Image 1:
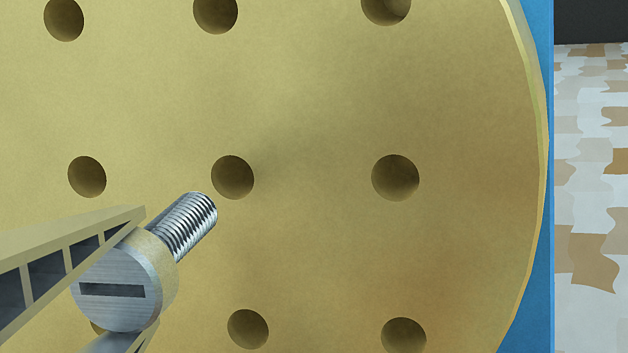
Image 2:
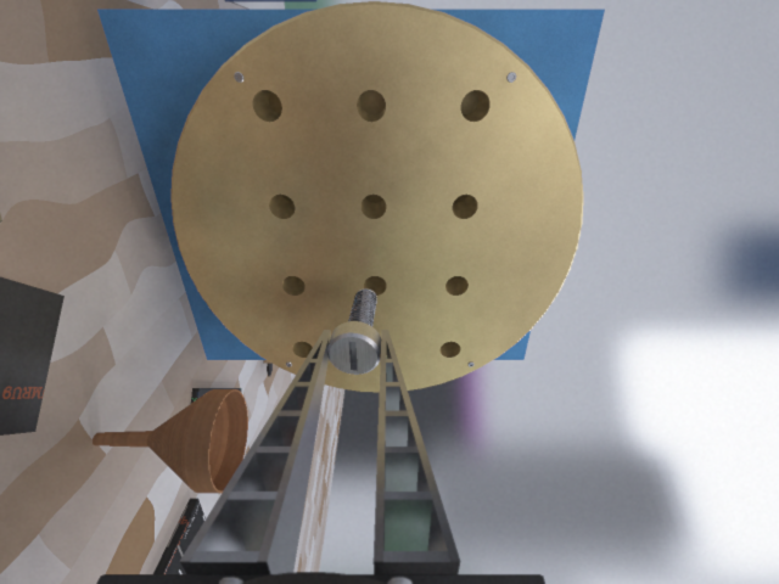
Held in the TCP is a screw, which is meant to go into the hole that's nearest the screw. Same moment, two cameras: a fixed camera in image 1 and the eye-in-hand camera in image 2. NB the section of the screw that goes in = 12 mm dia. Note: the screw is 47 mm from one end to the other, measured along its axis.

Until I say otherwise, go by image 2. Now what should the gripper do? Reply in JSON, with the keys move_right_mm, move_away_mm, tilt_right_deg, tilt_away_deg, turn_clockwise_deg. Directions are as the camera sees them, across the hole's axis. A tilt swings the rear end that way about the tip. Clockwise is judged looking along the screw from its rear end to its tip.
{"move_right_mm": 4.5, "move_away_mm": 2.7, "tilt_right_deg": 4, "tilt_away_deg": 0, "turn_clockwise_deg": 0}
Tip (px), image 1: (198,211)
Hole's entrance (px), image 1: (232,177)
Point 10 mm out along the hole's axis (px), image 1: (218,187)
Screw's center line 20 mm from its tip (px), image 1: (165,240)
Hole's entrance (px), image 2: (375,286)
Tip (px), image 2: (366,297)
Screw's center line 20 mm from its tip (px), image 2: (361,319)
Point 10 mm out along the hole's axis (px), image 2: (374,295)
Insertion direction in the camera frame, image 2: [0.00, -0.52, 0.86]
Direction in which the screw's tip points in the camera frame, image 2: [0.07, -0.52, 0.85]
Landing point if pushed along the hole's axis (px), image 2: (367,281)
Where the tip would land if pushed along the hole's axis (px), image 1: (223,192)
